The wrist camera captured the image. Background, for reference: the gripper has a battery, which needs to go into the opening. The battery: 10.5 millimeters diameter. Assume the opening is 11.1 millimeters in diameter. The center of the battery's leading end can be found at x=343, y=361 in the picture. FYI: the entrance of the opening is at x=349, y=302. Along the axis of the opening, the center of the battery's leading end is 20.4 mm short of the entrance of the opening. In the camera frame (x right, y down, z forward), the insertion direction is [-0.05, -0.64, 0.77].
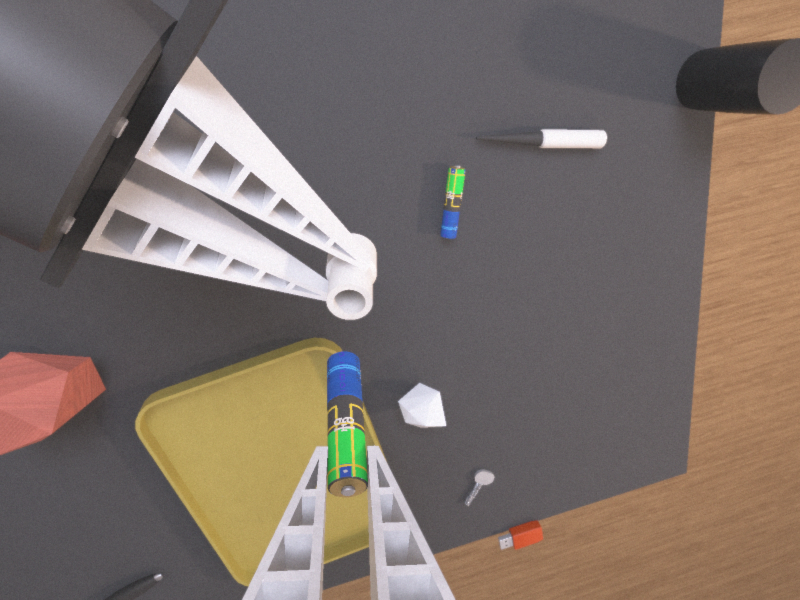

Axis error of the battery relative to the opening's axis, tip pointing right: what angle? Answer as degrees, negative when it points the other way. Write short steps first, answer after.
Tip at x=343, y=361
30 mm back along its center line: x=346, y=441
If it were straight, that would be at x=338, y=439
The difference has a component of 8.1 px right
At about 3.61 px/mm, that's 8.1 / 3.61 = 2.2 mm
Its back end leans asin(2.2 / 30) = 4° that way, so its tip points left
Answer: -4

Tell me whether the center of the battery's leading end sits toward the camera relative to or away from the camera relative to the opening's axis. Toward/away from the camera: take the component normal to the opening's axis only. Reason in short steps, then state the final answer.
Tip at x=343, y=361, opening at x=349, y=302
Gap along the axis ≈ 20.4 mm
Pushed straight in, it lands at x=346, y=320
Its miss has a component of 18.4 px away from the camera
Scale that way ≈ 2.19 px/mm
Offset = 18.4 / 2.19 = 8.4 mm
Answer: away

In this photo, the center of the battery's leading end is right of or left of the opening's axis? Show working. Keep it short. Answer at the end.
Tip at x=343, y=361, opening at x=349, y=302
Gap along the axis ≈ 20.4 mm
Pushed straight in, it lands at x=346, y=320
Its miss has a component of 2.5 px left
Scale that way ≈ 2.87 px/mm
Offset = 2.5 / 2.87 = 0.9 mm
Answer: left

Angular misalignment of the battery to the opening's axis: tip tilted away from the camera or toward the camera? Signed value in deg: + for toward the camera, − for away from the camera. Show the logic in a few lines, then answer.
If it were straight, the battery would be seen about 46° from end-on
It's seen about 48° from end-on
Its back end leans 48 - 46 = 2° away from the camera, so its tip points toward the camera
Answer: +2
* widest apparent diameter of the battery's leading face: 31 px
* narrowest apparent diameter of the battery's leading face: 21 px
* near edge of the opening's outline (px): x=350, y=289
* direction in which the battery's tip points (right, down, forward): [-0.12, -0.67, 0.73]
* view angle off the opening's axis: 39°
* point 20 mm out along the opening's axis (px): x=347, y=342
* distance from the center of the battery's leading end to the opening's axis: 8.4 mm
